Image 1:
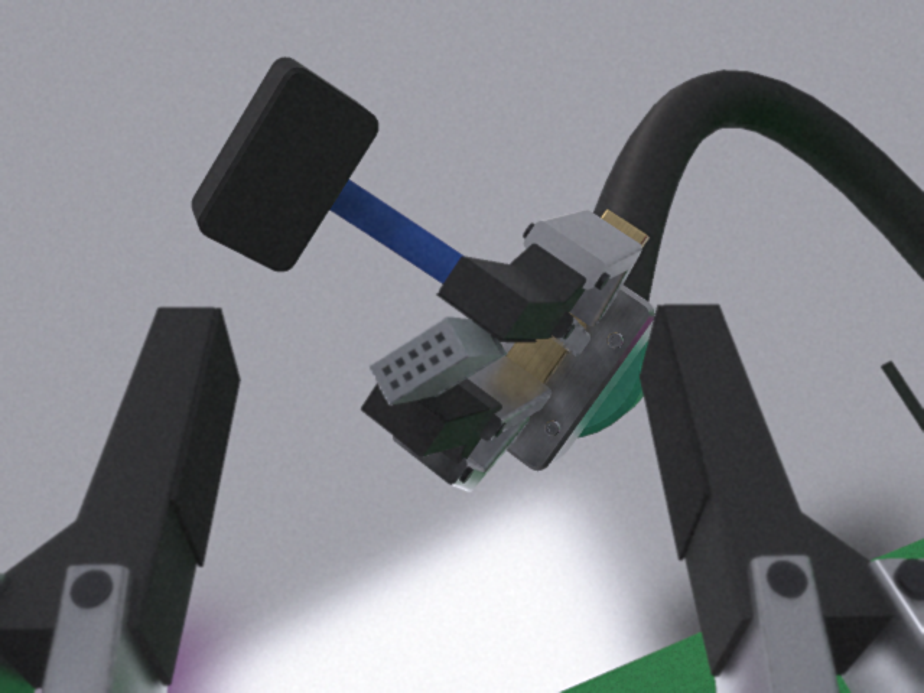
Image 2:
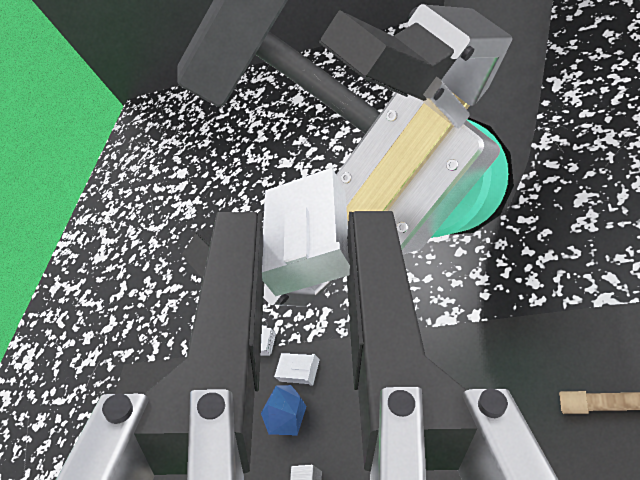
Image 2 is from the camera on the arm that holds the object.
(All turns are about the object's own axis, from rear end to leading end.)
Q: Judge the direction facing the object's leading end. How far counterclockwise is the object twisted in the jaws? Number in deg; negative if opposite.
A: -24
